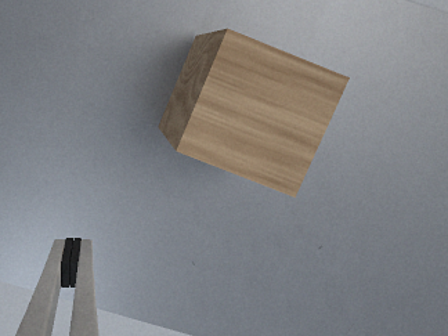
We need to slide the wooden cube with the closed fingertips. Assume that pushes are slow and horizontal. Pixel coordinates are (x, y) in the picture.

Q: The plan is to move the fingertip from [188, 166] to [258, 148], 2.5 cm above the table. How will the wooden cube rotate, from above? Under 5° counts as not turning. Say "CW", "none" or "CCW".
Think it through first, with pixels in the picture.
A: In the picture, it goes mostly right.
The center of mass is at [239, 106]. Projected to the push's height, it's at [234, 104].
The push's line passes below the center of mass.
Pushing right, below the center of mass, turns it counterclockwise.
Answer: CCW
